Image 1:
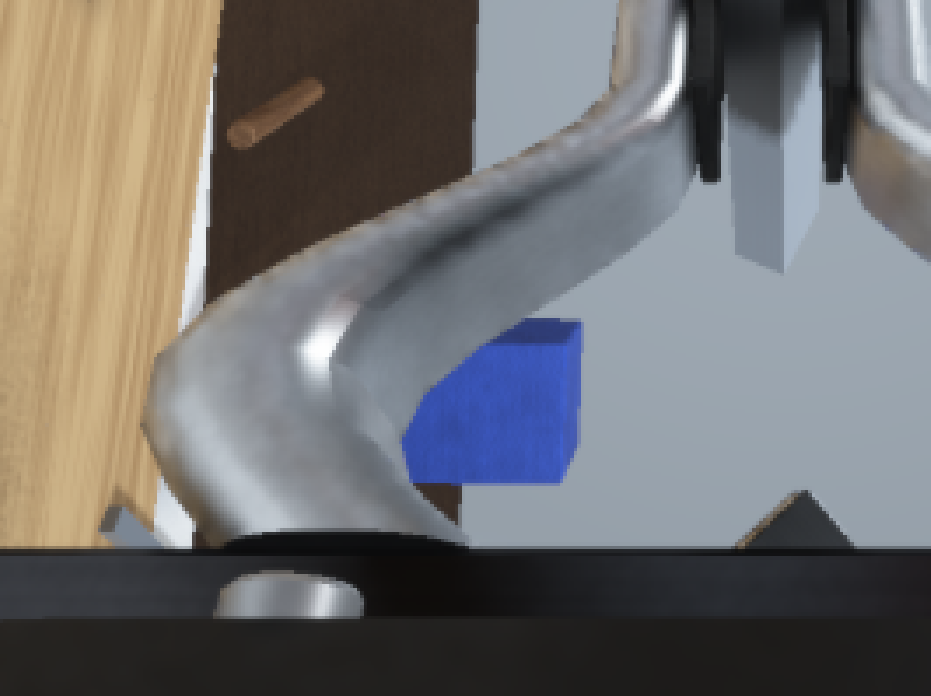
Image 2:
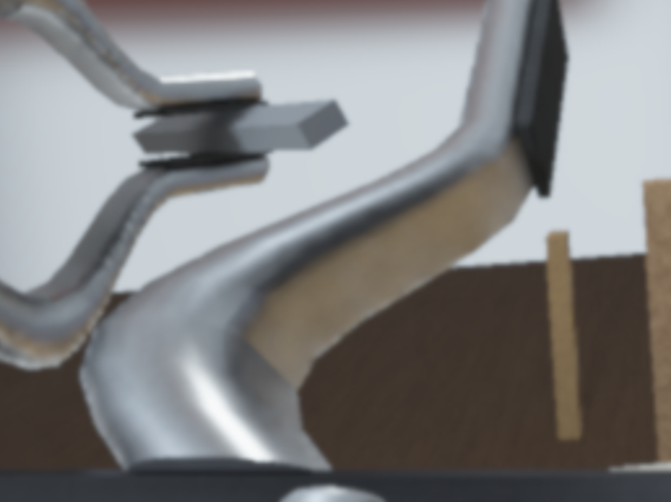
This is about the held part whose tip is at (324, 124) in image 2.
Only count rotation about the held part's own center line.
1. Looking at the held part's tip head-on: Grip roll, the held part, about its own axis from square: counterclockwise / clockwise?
Counterclockwise
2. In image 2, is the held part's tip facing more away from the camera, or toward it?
Toward
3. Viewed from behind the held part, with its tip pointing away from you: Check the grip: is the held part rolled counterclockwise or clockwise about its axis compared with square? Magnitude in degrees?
25° clockwise
